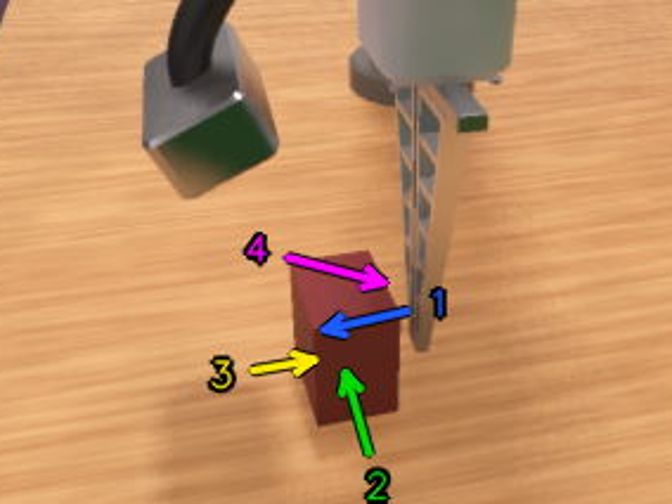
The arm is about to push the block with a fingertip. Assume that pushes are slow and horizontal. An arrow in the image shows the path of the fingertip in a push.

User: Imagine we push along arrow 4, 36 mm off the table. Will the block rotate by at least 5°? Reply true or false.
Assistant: true
